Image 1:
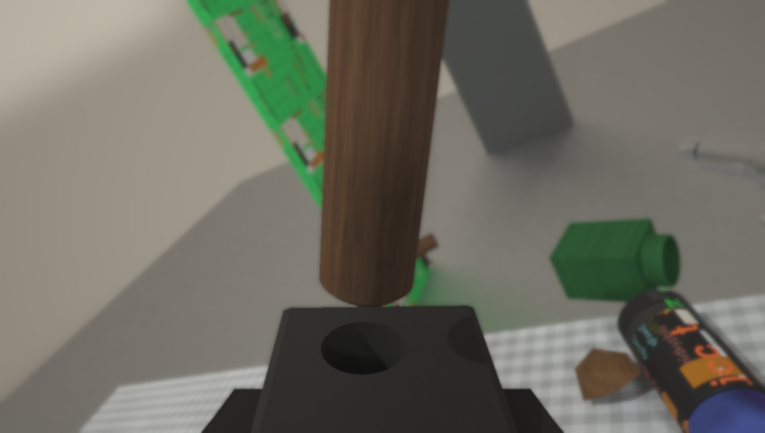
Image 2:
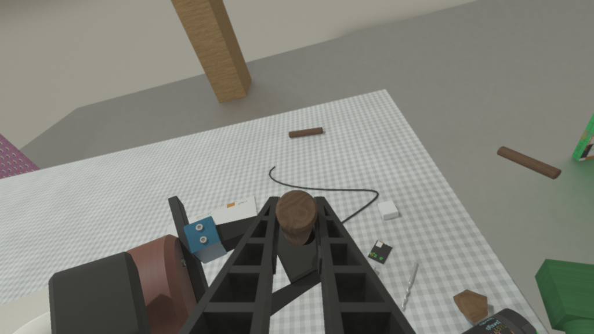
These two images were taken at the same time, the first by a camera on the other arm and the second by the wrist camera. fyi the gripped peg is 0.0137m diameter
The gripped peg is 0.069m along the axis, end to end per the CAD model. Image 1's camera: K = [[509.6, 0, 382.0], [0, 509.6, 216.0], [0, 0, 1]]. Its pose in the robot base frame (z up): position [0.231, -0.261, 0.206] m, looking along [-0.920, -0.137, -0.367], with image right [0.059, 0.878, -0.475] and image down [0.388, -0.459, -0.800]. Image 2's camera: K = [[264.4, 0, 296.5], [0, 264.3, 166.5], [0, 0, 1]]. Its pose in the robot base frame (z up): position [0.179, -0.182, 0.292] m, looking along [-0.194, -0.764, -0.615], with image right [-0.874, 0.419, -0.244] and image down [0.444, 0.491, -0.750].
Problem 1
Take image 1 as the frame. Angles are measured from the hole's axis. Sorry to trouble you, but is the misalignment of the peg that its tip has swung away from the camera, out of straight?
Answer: Yes
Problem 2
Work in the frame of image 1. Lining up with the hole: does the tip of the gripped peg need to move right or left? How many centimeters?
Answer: Left, 0.06 cm
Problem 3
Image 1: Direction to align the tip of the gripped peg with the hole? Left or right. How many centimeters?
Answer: Left, 0.06 cm
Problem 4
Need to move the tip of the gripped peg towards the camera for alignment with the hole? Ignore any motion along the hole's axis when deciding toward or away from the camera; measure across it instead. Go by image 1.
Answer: No
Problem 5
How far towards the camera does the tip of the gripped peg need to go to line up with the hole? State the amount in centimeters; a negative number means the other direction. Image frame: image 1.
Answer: -0.52
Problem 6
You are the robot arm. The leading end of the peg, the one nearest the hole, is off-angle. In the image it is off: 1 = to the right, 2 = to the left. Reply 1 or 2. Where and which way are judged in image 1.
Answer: 2
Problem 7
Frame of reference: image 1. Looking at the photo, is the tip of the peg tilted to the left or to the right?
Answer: To the left.
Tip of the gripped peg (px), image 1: (366, 283)
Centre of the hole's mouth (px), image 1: (363, 346)
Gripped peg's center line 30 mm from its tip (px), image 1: (383, 72)
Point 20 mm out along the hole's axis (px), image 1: (361, 237)
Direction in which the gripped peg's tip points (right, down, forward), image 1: [-0.08, 0.91, 0.41]
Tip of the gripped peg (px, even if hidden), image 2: (297, 233)
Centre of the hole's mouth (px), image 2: (304, 233)
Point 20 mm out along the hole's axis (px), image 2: (304, 226)
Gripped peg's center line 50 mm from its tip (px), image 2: (297, 219)
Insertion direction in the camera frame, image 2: [0.01, 0.42, 0.91]
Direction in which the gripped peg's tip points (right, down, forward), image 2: [0.00, 0.35, 0.94]
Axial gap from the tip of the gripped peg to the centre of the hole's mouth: 1.50 cm
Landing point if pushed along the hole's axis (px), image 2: (297, 238)
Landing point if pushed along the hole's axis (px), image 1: (366, 367)
